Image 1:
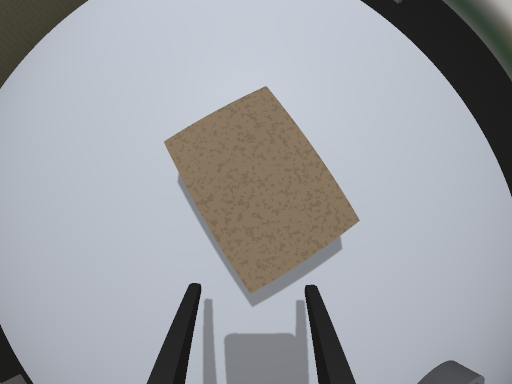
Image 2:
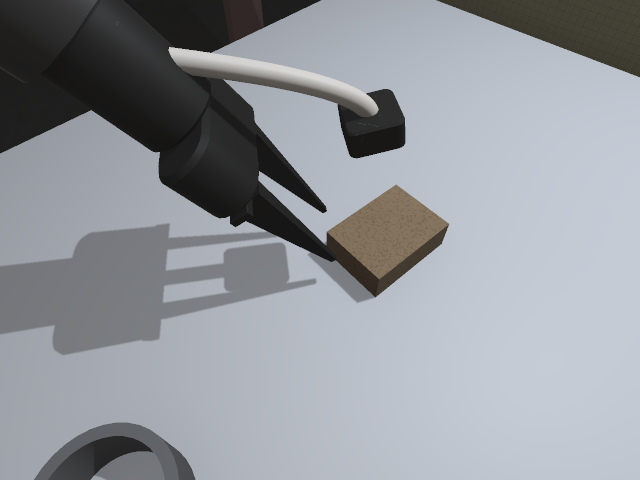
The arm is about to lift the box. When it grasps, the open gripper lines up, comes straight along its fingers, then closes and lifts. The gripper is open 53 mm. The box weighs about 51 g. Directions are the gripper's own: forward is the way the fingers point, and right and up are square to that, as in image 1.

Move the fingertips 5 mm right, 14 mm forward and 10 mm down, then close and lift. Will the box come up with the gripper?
No

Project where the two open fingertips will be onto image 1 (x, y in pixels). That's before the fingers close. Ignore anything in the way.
(216, 279) and (307, 280)
